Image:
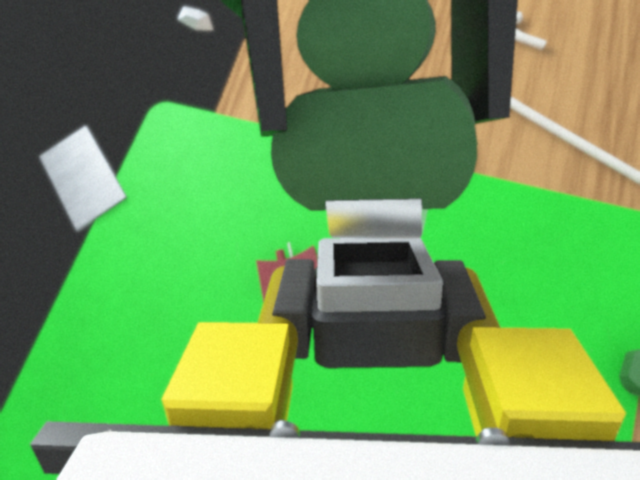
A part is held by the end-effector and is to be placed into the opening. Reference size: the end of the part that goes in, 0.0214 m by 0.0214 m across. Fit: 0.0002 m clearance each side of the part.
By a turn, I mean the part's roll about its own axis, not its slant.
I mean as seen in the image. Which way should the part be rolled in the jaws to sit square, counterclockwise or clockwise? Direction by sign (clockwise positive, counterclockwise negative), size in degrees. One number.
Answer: -25

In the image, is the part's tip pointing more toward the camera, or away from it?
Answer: Away

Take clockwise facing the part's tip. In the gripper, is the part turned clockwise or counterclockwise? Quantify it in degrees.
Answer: Counterclockwise, 25°
